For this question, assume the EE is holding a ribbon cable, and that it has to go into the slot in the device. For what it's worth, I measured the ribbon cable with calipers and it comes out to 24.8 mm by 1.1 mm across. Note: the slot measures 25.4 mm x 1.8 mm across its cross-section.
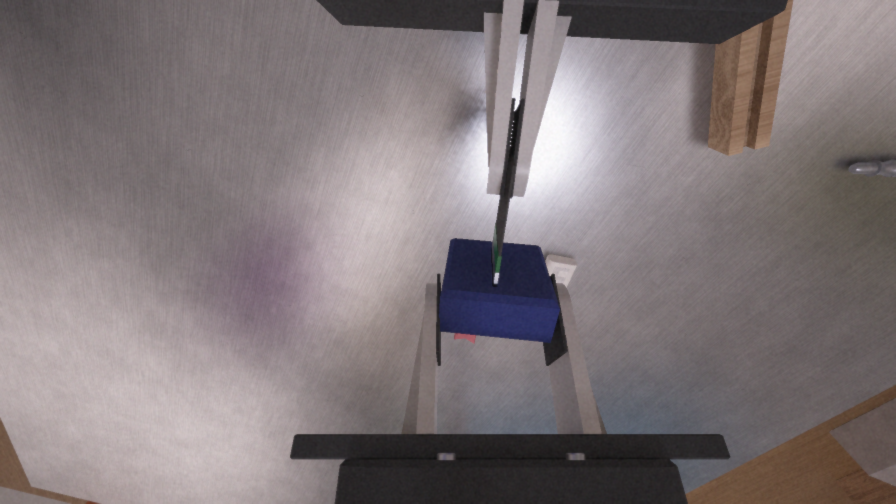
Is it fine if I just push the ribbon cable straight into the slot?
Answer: Yes. It's lined up and straight, so push it straight in.

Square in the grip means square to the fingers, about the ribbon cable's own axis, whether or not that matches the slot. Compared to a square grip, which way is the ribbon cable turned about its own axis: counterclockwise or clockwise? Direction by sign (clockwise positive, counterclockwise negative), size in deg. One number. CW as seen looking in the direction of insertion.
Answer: -2.2

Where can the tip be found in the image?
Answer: (494, 263)

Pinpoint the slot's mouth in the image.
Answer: (493, 265)

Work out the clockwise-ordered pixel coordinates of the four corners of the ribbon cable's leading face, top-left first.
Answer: (491, 246), (494, 246), (497, 283), (493, 283)

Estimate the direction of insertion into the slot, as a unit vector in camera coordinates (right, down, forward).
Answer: [-0.05, 0.87, 0.50]

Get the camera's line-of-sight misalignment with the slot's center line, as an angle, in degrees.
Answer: 58.7

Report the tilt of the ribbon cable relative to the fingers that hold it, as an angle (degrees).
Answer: 14.6

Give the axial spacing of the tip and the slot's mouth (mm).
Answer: 1

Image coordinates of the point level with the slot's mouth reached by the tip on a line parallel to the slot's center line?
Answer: (494, 265)

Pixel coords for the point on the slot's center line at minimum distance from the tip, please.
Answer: (494, 262)

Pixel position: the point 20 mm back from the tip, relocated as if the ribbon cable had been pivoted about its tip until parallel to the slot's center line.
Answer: (501, 210)
